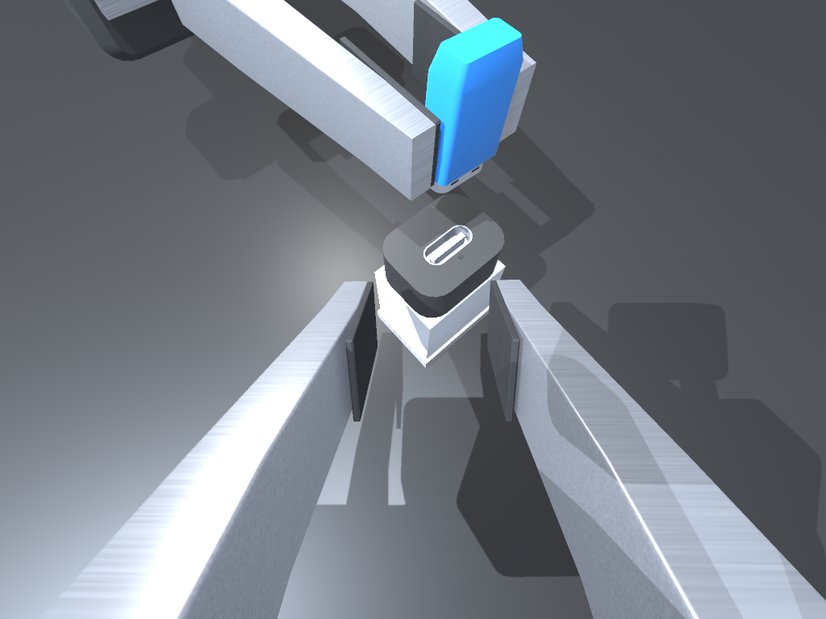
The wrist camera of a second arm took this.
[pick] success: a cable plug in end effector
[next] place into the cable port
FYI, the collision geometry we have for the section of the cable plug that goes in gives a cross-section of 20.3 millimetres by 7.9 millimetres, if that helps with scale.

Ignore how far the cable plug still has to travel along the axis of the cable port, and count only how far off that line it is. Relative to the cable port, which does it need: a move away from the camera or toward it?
toward

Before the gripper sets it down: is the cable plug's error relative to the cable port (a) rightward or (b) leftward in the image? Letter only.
b

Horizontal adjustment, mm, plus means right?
1.0 mm

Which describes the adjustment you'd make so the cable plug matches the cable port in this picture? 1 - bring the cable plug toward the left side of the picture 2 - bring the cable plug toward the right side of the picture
2

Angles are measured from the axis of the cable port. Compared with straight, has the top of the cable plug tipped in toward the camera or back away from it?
It has tipped 4 degrees back away from the camera.

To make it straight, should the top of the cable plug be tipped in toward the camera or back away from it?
It should be tipped 4 degrees in toward the camera.

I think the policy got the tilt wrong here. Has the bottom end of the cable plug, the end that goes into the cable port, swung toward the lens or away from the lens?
toward

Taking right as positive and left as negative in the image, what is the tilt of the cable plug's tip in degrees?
-2°

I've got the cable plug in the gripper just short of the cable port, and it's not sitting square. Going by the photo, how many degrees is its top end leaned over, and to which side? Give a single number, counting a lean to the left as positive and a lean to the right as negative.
-2°

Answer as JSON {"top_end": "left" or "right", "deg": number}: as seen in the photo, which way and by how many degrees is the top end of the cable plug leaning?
{"top_end": "right", "deg": 2}
